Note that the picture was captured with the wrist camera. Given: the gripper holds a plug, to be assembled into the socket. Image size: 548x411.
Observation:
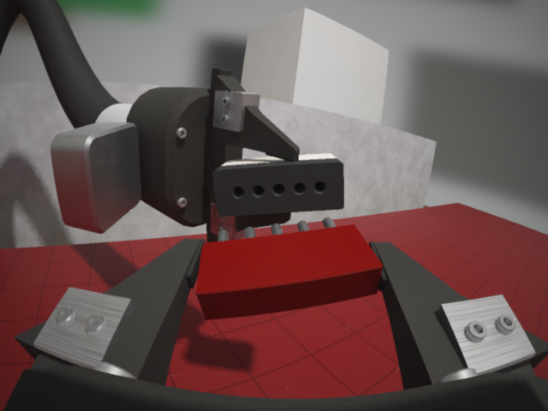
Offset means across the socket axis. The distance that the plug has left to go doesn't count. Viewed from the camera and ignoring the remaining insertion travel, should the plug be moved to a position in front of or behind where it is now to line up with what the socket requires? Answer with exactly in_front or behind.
in_front
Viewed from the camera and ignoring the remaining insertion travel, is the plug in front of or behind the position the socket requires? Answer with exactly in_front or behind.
behind
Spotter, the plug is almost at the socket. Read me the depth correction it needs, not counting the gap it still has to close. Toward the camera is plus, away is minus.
+5.1 mm
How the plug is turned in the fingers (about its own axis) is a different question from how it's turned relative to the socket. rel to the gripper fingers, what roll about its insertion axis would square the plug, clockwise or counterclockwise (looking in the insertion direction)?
clockwise
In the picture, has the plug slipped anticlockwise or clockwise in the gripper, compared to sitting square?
anticlockwise
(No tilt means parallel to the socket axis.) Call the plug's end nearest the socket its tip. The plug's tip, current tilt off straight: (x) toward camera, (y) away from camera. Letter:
x
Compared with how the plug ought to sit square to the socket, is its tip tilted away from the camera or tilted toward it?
Toward it
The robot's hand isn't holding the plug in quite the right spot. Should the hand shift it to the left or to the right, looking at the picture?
It should shift it to the left.
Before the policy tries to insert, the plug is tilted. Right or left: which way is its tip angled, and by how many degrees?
Left, 11 degrees
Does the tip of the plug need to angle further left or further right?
Further right
